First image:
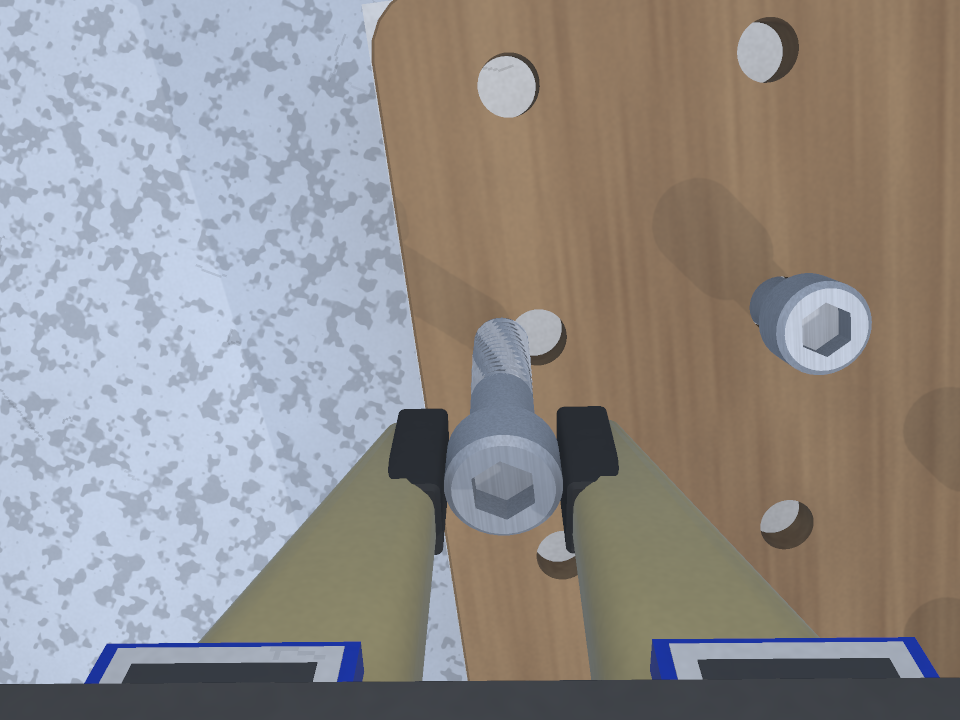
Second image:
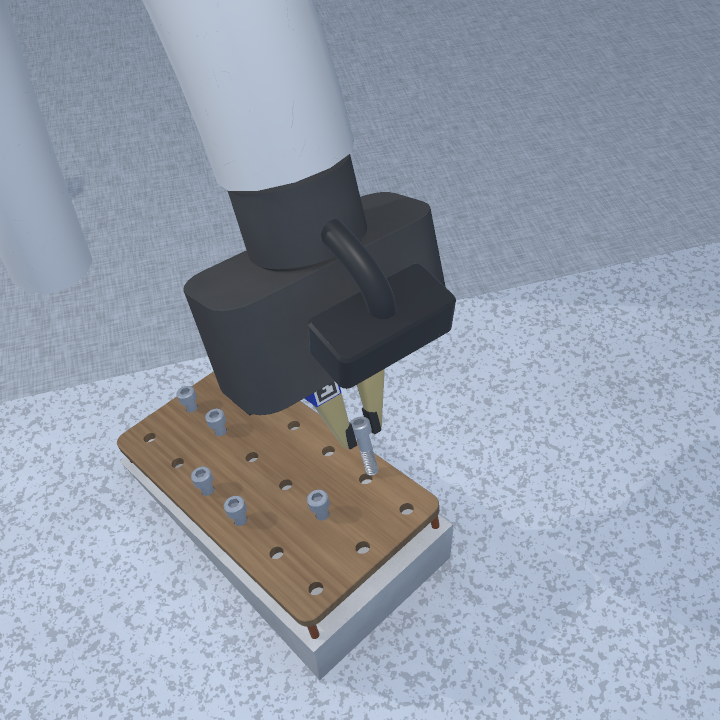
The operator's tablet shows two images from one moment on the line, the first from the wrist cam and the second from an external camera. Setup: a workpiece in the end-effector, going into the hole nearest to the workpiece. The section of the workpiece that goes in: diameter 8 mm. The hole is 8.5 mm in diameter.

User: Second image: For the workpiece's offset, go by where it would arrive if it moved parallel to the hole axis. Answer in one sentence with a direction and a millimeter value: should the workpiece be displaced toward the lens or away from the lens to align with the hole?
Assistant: It should be displaced 2 mm toward the lens.

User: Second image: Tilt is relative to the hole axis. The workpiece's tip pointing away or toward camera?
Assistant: toward

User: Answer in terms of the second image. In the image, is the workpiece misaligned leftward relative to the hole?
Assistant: No

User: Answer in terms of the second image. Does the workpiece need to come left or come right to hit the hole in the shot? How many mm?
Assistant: Left, 5 mm

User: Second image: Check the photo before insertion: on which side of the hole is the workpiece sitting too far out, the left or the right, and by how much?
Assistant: The right, 5 mm

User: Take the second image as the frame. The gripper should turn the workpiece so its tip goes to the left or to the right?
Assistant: So the tip goes to the left.
